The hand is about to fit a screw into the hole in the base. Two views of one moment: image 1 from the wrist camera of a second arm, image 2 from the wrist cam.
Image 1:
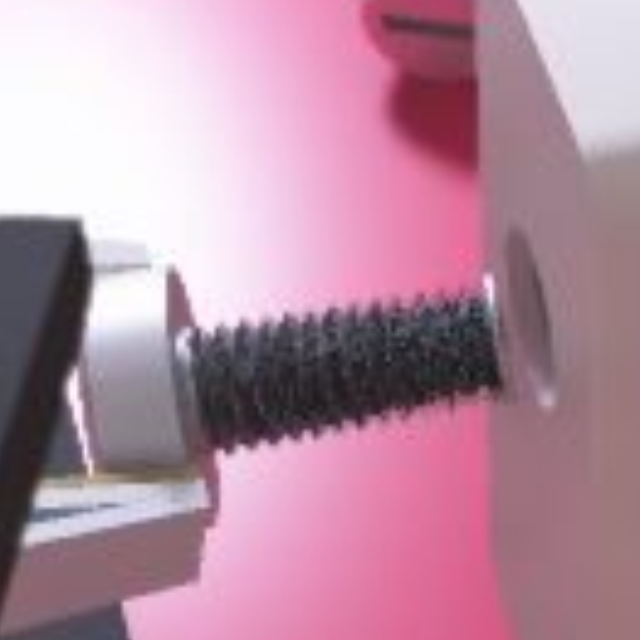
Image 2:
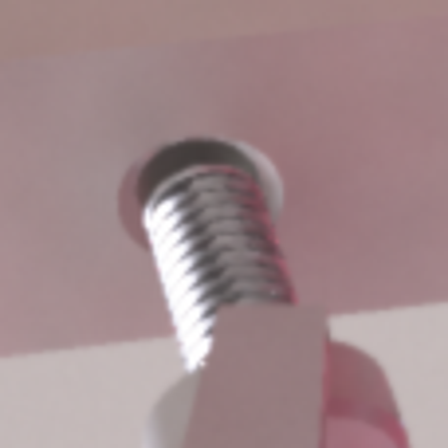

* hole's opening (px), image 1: [530, 316]
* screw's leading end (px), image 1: [504, 338]
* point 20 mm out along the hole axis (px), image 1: [304, 361]
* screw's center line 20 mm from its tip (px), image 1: [275, 379]
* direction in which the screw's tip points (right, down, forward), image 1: [0.98, -0.17, 0.07]
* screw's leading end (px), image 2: [203, 204]
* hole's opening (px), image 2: [200, 201]
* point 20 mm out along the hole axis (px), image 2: [218, 336]
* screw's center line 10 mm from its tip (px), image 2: [226, 279]
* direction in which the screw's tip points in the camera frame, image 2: [-0.29, -0.77, 0.57]
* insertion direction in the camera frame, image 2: [-0.18, -0.70, 0.70]
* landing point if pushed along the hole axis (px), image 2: [200, 186]
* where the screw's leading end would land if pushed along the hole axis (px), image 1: [535, 332]
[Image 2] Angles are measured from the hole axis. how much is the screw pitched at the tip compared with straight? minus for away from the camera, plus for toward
+8.3°
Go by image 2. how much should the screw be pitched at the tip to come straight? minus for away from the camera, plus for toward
-8.3°
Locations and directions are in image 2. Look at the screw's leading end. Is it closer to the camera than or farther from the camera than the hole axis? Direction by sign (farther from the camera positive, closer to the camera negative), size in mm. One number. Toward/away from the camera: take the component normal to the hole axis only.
-2
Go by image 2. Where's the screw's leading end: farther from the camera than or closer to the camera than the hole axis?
closer
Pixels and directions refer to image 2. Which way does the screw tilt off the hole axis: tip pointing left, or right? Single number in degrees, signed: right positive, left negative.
-6.7
